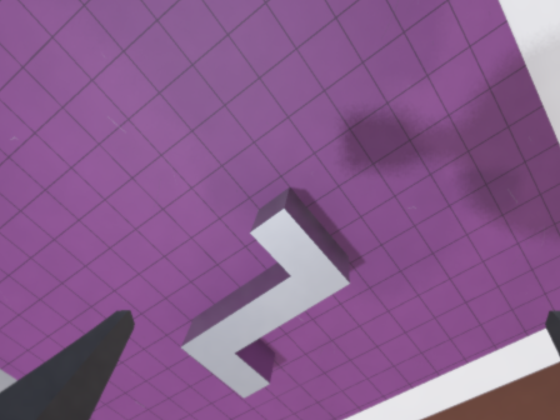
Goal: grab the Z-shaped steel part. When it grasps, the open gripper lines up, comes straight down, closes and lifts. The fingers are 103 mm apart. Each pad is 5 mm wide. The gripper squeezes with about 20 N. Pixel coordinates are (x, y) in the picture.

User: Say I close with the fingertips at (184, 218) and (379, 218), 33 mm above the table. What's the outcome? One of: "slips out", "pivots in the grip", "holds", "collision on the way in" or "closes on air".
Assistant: closes on air
